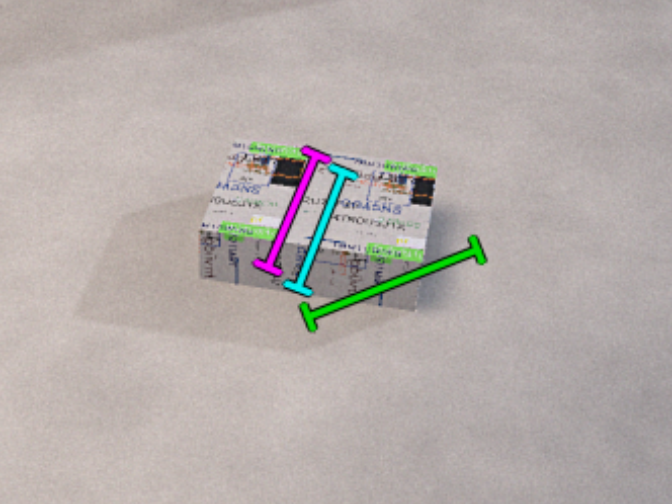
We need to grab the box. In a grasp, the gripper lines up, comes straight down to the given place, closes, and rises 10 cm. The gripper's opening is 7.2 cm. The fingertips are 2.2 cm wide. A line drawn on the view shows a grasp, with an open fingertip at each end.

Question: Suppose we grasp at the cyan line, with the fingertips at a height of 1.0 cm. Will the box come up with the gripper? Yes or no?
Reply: Yes
